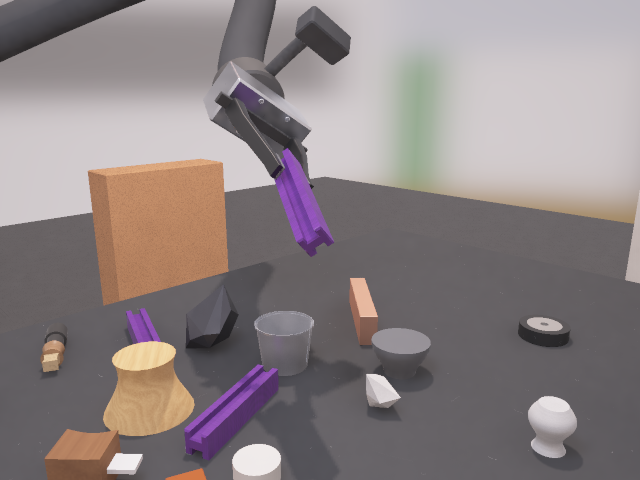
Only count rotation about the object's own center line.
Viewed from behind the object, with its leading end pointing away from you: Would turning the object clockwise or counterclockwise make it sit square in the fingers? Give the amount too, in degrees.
Clockwise, 17 degrees
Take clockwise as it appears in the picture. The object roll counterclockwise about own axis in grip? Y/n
No
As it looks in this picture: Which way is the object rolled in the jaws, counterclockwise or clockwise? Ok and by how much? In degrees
Clockwise, 17 degrees
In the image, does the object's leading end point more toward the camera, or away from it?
Toward
